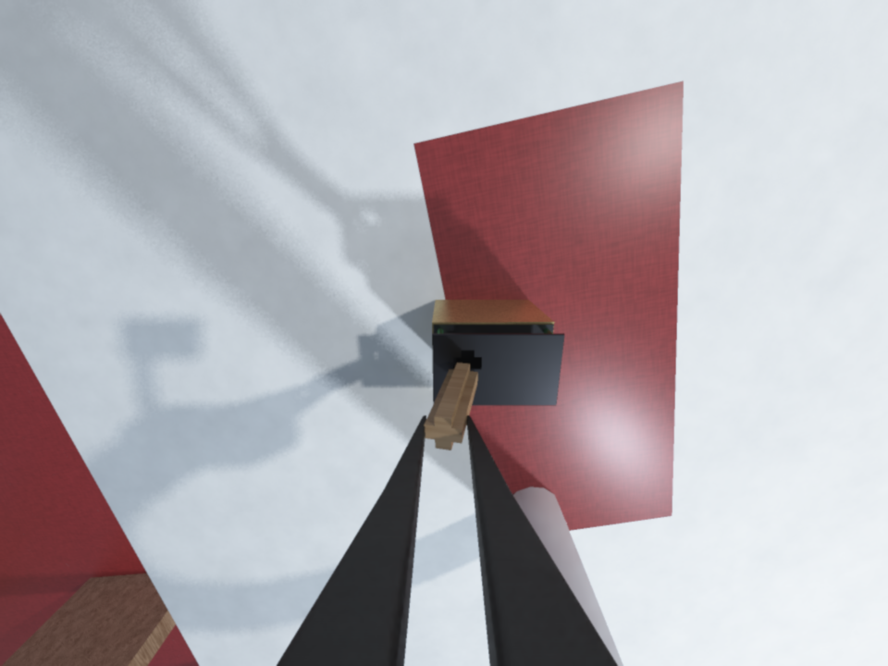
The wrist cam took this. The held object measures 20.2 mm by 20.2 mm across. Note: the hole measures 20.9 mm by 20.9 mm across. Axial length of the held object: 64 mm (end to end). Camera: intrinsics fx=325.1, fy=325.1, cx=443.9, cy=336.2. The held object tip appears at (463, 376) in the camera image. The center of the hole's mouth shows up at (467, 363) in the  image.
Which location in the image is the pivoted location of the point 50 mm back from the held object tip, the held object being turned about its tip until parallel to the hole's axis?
(467, 414)

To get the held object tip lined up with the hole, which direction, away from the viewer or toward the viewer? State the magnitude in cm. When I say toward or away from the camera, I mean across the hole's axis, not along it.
toward, 0.45 cm

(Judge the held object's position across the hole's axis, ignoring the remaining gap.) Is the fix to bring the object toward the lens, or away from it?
Toward the lens, 4.5 mm.

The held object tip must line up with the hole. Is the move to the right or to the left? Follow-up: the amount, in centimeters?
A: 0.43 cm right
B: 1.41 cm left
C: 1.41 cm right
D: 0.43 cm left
A

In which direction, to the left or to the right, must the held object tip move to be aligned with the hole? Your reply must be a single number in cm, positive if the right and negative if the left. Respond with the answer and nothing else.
+0.43

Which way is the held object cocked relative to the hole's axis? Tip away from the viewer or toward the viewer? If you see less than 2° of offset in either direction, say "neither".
neither

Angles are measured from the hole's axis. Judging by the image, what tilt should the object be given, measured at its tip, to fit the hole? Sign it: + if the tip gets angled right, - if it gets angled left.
-12.7°

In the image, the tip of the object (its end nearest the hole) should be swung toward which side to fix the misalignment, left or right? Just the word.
left

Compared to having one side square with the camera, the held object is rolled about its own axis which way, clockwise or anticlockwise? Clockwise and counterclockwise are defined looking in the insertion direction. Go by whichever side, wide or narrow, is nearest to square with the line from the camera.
anticlockwise

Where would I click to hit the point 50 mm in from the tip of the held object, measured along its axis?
(448, 418)

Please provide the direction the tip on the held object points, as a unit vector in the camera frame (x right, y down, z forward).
[0.22, -0.36, 0.91]

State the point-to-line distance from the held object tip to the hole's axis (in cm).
0.62 cm
